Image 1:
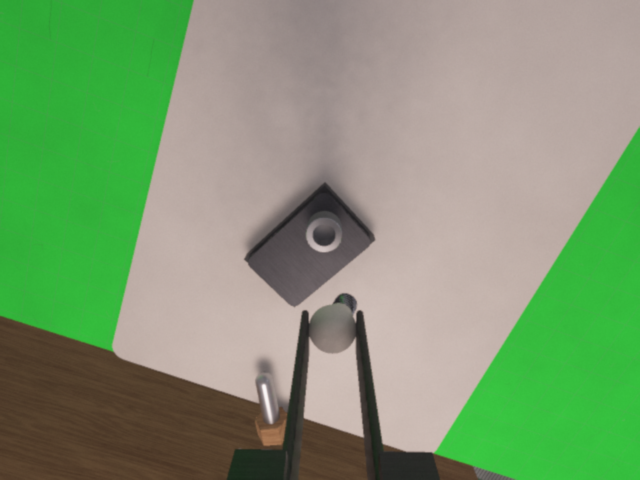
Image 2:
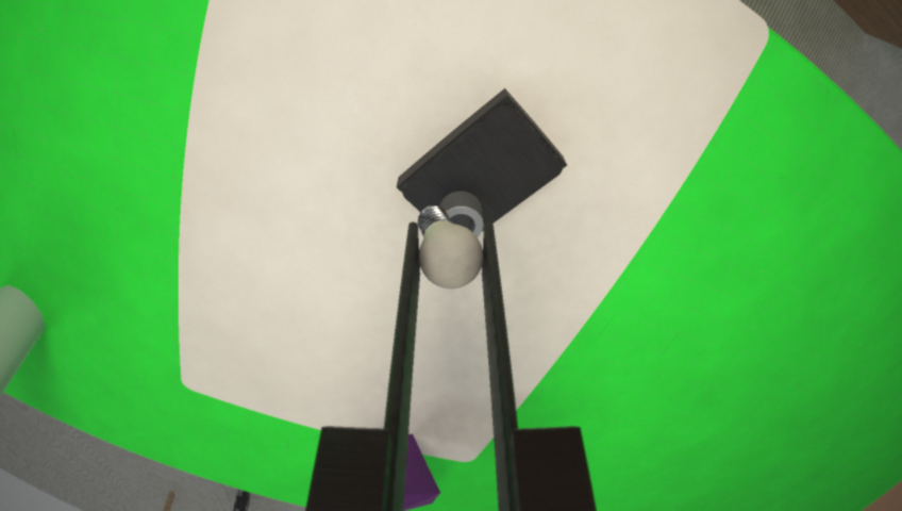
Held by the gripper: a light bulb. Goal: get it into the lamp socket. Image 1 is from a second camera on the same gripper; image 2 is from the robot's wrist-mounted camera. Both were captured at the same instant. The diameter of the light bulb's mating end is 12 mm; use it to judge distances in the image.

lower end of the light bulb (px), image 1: (346, 302)
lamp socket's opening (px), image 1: (324, 235)
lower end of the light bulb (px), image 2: (432, 218)
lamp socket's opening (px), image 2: (461, 226)
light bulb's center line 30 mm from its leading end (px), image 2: (454, 264)
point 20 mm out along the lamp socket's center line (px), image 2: (461, 251)
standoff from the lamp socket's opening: 33.8 mm
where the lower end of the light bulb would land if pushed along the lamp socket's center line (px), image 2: (434, 177)
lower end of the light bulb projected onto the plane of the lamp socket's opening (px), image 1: (344, 275)

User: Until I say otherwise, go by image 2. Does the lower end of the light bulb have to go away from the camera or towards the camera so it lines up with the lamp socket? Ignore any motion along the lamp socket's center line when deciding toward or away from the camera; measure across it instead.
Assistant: away

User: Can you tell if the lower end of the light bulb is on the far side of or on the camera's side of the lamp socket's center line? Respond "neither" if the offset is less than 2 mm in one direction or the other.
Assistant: camera's side

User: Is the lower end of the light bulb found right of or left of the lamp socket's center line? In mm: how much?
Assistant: left, 12.0 mm

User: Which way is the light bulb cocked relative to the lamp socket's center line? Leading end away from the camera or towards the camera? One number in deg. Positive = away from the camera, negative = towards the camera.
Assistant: 0
